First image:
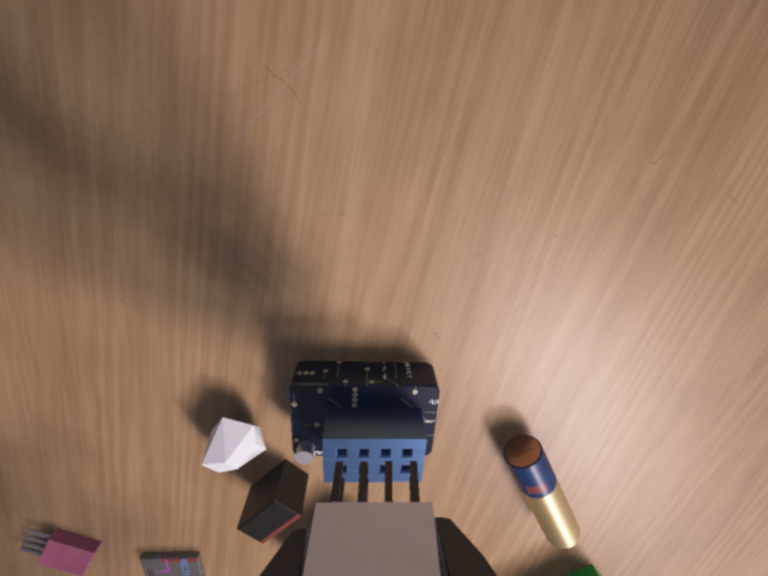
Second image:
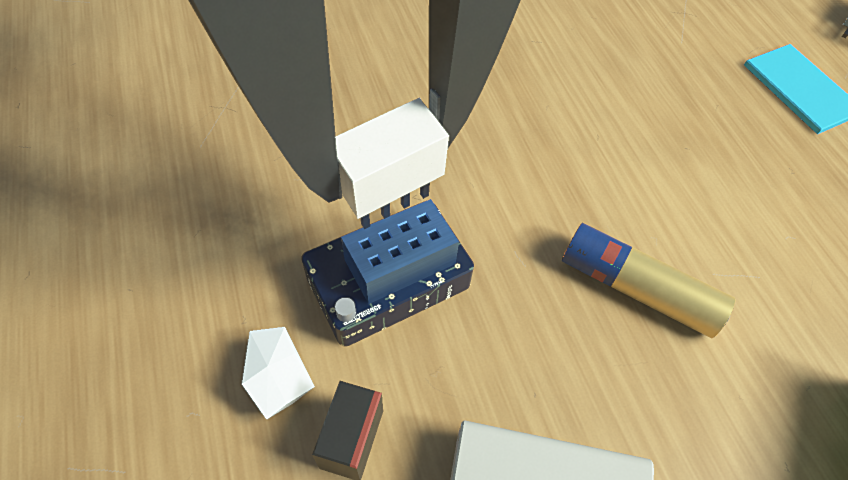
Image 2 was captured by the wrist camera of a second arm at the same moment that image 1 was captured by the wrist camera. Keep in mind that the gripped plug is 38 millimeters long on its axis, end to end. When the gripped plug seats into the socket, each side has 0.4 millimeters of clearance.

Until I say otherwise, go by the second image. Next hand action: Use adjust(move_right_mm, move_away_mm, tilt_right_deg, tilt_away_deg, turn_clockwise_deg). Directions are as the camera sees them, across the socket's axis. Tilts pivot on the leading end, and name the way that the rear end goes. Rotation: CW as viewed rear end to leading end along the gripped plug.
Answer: adjust(3.6, -8.2, 0, 5, 4)
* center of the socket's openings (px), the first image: [374, 461]
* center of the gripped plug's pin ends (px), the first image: [376, 471]
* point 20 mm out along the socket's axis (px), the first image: [374, 511]
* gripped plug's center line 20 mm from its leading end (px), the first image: [374, 534]
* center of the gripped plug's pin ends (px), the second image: [389, 201]
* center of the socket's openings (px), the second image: [400, 239]
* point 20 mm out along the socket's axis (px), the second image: [400, 208]
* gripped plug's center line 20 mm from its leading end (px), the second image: [388, 170]
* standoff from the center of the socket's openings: 12.4 mm
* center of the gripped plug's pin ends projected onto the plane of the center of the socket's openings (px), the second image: [390, 220]
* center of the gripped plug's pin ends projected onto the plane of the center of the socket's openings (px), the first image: [376, 443]
